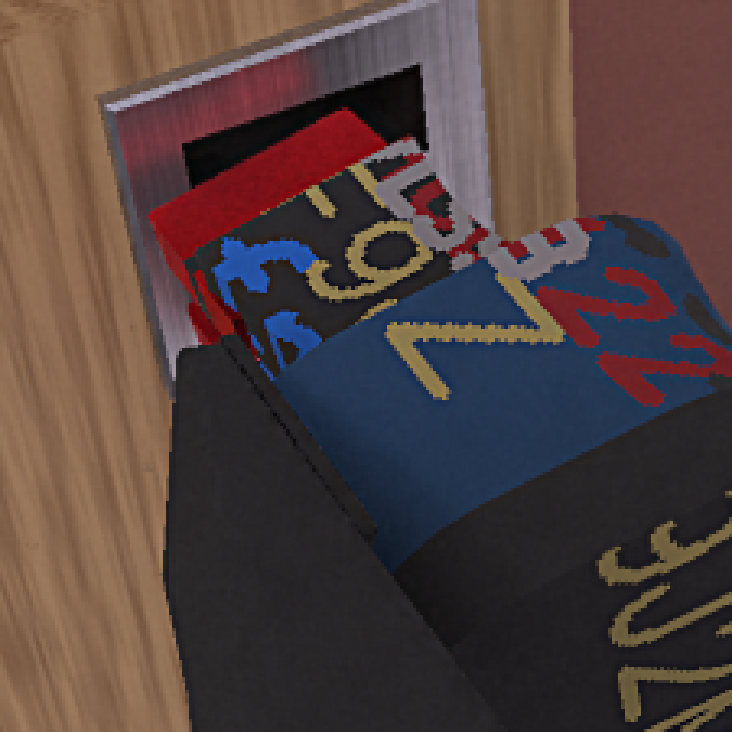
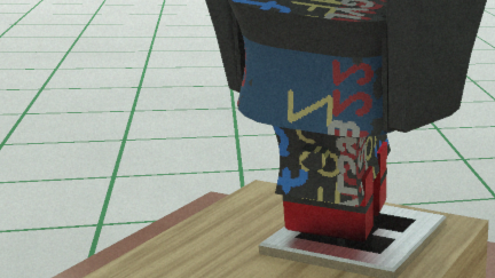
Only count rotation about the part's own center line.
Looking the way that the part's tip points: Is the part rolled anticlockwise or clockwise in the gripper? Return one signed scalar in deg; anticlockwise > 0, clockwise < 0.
23
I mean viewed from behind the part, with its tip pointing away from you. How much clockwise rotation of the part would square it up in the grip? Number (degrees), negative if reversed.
23
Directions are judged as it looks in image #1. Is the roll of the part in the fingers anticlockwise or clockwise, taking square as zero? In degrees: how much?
anticlockwise, 23°
